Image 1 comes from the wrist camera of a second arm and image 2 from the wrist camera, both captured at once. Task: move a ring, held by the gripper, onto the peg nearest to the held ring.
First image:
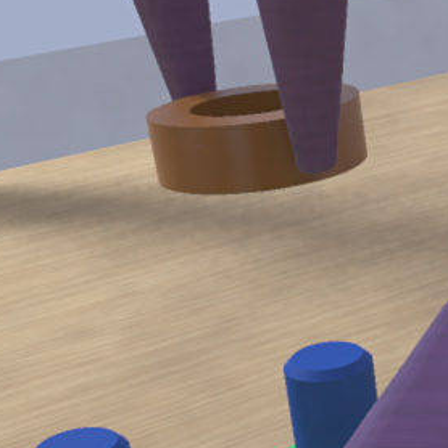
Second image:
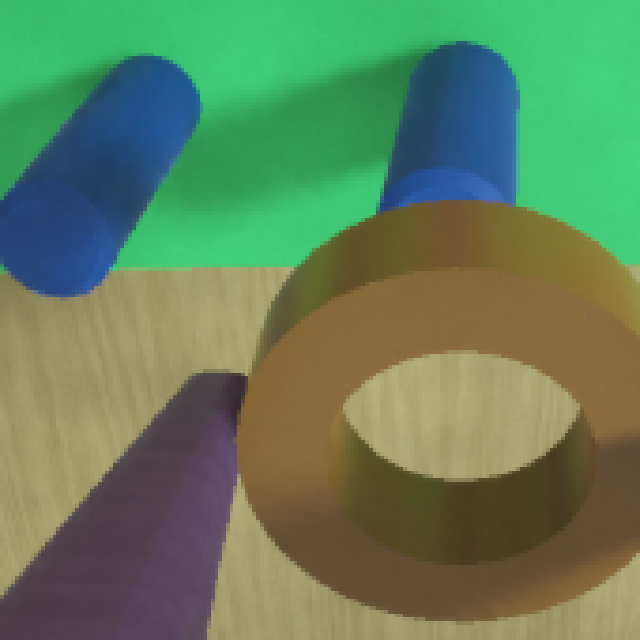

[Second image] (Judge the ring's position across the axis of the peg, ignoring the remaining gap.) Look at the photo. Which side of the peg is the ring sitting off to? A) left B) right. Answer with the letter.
B

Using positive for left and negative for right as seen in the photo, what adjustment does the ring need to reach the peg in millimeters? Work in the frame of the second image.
+4.1 mm

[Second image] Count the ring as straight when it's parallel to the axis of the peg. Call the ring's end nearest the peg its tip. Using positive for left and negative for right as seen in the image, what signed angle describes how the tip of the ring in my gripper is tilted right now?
2.8°

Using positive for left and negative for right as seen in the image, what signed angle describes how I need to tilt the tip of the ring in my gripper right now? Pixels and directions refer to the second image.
-2.8°

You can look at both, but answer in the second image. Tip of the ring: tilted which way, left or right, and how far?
2.8° to the left

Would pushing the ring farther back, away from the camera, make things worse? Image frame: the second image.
No
